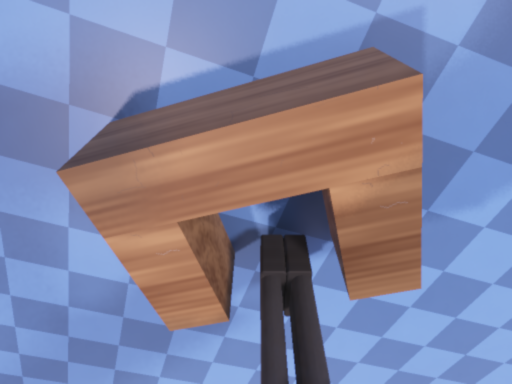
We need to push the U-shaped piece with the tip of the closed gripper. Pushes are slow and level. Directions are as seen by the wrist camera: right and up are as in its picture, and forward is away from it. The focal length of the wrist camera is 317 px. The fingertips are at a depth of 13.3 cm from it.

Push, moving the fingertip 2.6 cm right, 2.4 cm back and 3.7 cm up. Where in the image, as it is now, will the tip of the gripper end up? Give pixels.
(364, 163)

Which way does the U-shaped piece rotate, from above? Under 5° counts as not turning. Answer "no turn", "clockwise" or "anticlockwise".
anticlockwise
